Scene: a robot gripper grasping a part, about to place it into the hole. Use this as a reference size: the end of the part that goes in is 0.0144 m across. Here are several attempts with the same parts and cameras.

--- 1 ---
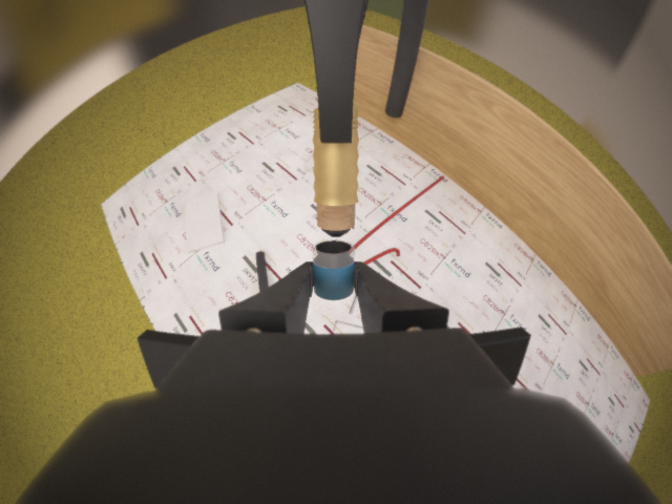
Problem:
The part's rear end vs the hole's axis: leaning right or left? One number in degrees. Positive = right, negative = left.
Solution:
0.0
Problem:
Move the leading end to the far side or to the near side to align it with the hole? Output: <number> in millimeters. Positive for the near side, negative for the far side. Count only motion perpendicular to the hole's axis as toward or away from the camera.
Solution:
6.6
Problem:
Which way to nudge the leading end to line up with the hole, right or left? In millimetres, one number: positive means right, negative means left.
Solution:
-1.3
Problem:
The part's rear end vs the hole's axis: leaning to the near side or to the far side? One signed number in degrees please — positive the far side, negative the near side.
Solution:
-1.6
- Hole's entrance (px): [333, 246]

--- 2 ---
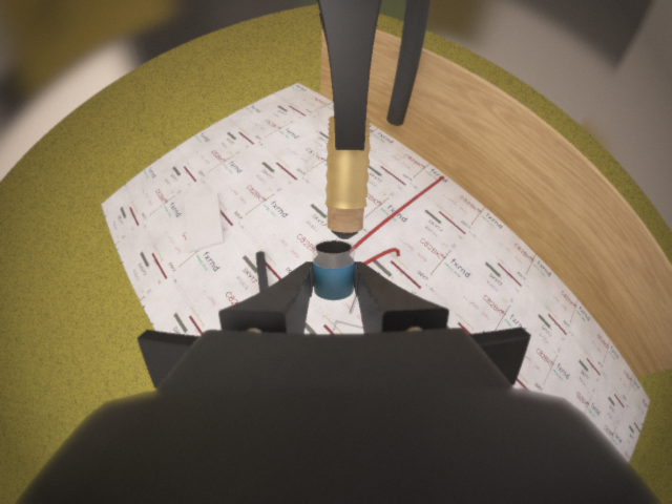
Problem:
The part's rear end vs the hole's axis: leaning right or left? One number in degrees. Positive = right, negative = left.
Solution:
2.1
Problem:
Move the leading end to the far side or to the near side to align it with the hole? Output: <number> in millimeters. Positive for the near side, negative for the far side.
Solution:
12.8
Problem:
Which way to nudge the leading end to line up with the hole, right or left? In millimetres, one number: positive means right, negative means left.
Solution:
-5.5
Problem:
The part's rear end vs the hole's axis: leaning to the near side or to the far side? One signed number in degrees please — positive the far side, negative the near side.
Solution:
0.1
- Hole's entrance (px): [333, 246]

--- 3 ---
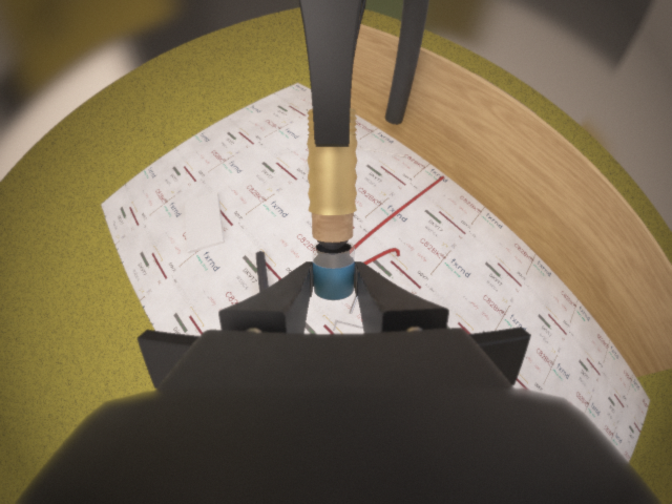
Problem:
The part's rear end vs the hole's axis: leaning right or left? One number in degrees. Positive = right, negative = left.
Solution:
0.0
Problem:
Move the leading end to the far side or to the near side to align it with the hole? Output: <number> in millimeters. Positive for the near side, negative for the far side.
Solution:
-4.9
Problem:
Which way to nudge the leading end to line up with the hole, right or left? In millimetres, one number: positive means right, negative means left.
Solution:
0.3
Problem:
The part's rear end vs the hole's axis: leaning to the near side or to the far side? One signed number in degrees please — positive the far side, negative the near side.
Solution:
0.0
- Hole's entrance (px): [333, 246]

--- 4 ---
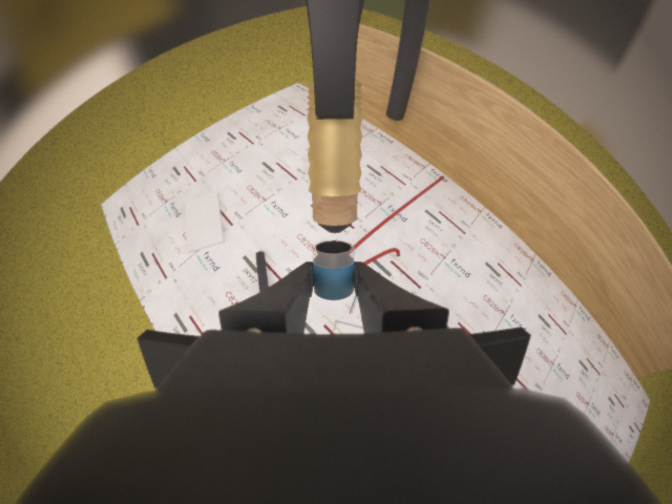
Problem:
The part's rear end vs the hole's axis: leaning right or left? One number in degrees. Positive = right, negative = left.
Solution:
0.0
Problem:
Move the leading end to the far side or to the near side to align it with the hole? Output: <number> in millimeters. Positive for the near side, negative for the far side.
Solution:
-11.4
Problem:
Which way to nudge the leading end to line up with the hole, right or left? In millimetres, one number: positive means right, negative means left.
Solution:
-0.7
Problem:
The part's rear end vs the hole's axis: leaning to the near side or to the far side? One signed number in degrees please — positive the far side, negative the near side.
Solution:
-3.8
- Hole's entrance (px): [333, 246]

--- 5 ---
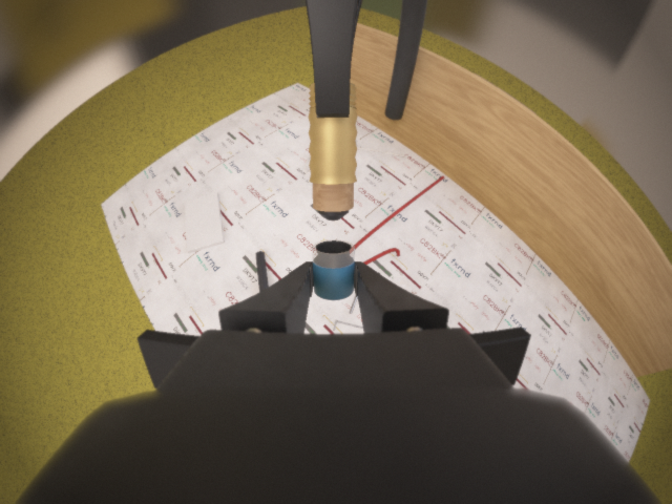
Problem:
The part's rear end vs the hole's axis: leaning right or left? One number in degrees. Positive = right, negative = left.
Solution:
0.0
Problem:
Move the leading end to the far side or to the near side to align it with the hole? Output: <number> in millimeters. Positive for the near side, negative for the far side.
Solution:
0.0
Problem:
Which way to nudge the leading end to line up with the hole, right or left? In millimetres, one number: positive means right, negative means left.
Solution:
0.0
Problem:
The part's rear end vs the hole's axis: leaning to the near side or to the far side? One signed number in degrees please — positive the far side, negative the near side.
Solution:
0.0
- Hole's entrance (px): [333, 246]

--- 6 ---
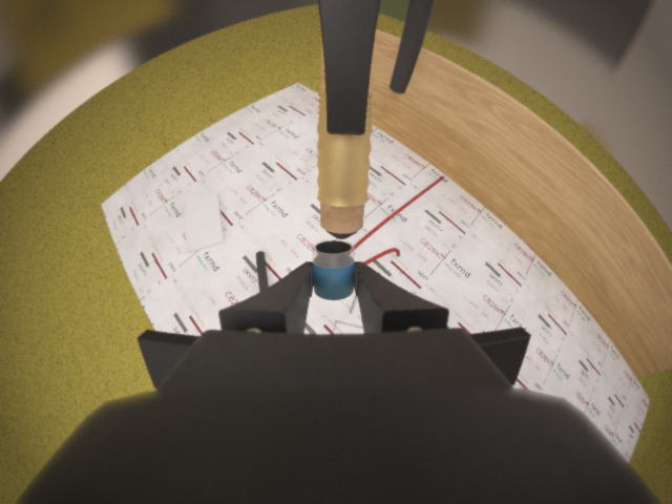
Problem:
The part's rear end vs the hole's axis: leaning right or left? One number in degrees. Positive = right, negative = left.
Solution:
1.2
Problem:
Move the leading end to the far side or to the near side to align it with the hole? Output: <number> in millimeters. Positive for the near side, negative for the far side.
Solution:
-8.0
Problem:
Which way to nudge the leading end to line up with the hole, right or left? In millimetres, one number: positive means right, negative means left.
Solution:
-3.7
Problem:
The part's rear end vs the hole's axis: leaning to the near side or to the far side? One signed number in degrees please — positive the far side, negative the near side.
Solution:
-7.4
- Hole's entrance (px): [333, 246]

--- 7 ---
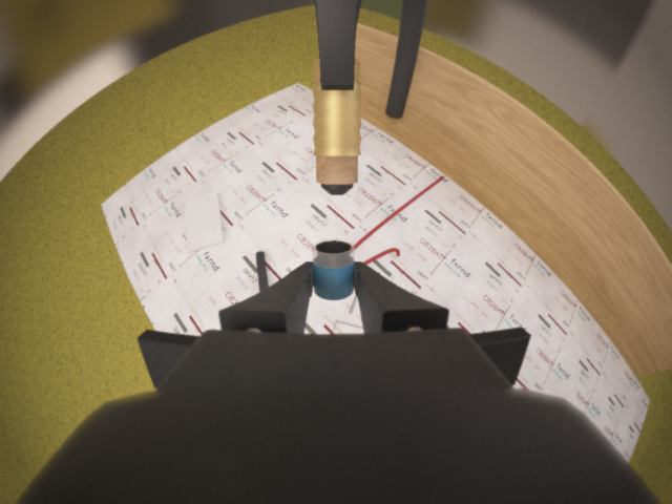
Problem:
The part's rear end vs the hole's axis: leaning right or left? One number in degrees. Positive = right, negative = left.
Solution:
0.0
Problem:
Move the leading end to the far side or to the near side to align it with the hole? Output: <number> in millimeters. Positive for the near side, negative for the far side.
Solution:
0.0
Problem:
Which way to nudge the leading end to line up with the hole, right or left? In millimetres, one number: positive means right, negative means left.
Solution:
-1.8
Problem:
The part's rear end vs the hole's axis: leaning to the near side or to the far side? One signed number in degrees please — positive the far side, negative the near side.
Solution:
0.7
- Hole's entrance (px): [333, 246]

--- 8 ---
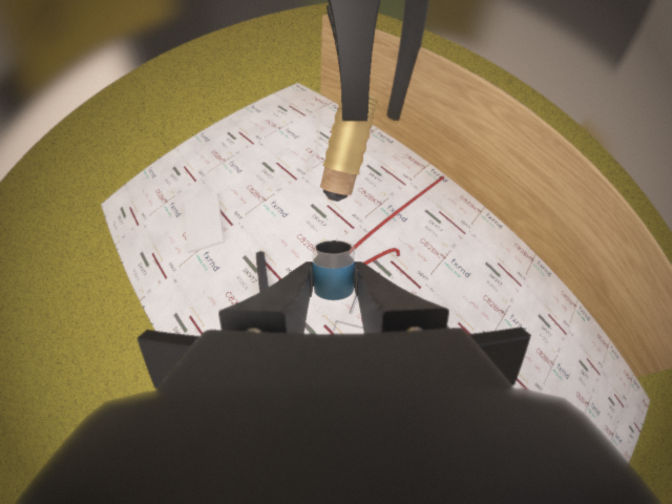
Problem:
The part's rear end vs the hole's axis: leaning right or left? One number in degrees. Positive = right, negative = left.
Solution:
13.8
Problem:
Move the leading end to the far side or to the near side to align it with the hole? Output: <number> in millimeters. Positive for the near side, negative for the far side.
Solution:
30.9
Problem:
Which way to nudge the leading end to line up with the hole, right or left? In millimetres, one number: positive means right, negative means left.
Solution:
-0.2
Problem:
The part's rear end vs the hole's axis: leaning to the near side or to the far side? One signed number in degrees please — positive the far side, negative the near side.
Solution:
-0.6
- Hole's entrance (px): [333, 246]
